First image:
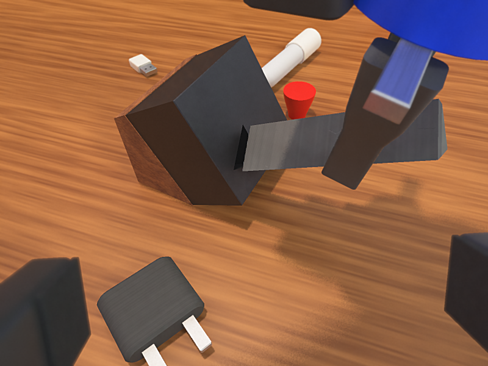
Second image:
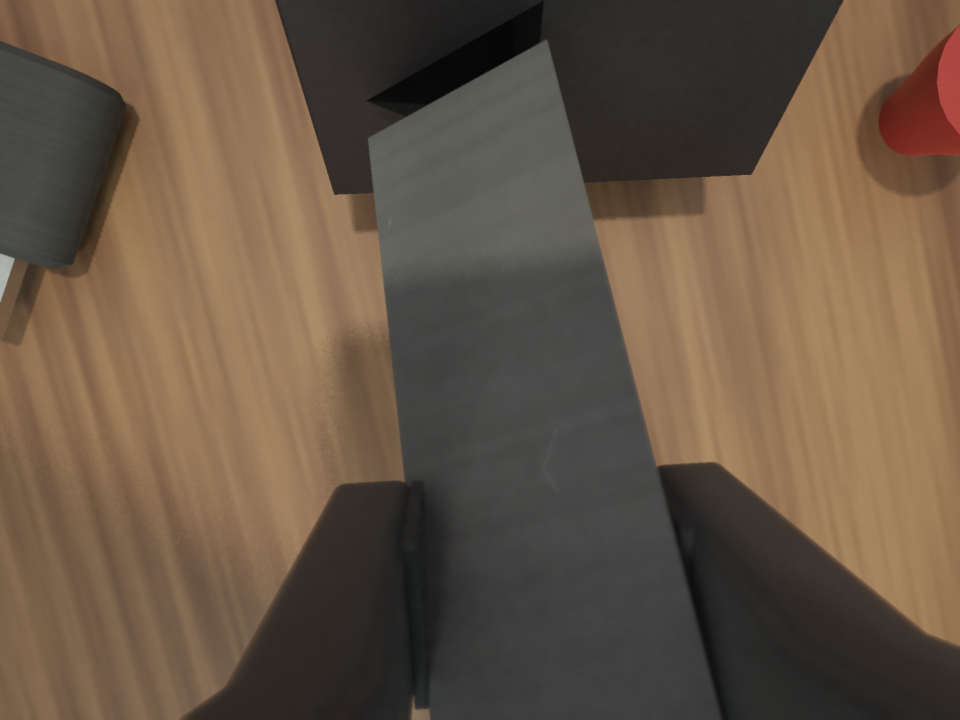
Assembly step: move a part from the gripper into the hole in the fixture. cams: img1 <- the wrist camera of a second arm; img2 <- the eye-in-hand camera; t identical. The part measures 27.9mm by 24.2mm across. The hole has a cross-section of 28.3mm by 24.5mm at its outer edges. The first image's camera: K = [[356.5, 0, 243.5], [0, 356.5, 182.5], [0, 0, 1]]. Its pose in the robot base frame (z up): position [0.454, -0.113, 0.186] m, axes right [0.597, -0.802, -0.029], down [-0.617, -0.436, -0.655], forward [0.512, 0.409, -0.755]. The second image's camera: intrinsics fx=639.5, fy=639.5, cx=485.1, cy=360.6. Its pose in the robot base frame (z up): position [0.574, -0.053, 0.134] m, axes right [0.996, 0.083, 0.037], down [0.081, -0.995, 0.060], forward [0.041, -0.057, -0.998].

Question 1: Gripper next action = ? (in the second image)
Swing the part's tail end 5 deg to the left and 5 deg nearer to the camera, pivoting on its leading end. Move the part 1.4 mm nearer to the camera. Then push it straight in.
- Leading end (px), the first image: (252, 153)
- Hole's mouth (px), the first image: (247, 152)
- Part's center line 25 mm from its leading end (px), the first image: (290, 150)
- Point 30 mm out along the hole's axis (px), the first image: (289, 147)
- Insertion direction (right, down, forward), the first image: [-0.74, 0.03, 0.67]
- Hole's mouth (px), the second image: (479, 95)
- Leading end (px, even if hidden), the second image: (479, 120)
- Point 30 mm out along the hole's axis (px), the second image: (494, 267)
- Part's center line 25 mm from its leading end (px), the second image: (508, 270)
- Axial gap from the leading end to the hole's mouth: 3.2 mm
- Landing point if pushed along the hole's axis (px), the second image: (478, 104)
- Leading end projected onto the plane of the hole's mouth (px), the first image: (248, 154)
